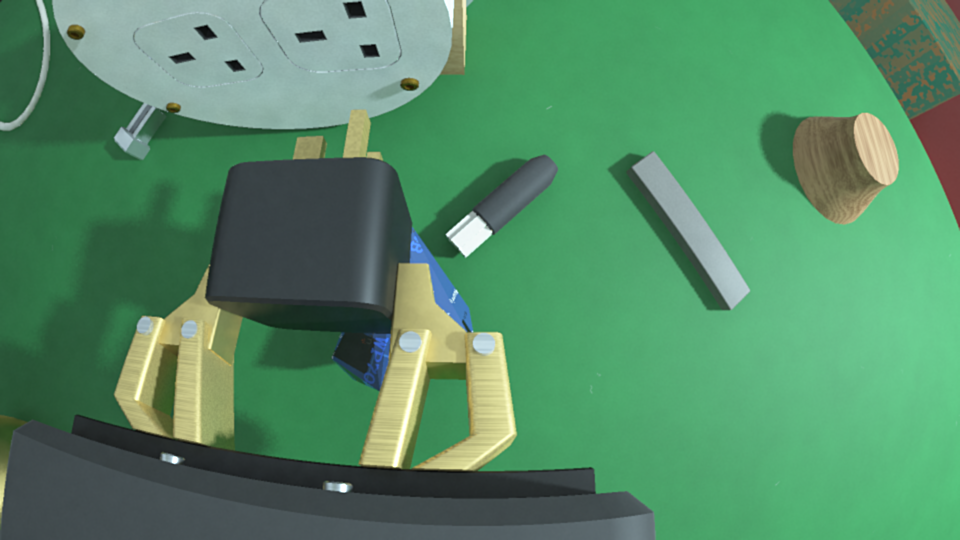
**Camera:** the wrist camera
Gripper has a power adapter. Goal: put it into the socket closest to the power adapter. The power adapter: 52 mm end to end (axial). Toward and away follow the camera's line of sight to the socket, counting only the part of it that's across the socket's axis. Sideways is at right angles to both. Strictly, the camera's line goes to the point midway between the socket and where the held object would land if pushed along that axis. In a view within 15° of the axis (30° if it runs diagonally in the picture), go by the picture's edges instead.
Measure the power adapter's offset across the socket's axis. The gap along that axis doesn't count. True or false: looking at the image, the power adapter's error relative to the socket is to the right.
True

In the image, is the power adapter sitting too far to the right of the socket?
Yes

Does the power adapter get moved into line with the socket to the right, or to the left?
left

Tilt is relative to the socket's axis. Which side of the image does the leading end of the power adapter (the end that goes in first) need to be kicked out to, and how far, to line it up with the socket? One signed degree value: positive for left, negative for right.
3°

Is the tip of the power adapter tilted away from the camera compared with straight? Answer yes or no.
yes

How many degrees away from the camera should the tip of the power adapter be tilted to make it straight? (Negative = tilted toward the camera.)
-8°

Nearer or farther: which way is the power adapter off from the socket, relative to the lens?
Farther

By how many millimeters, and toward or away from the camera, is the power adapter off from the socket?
2 mm away from the camera.

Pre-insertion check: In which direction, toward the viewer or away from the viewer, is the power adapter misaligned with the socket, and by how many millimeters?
Away from the viewer, 2 mm
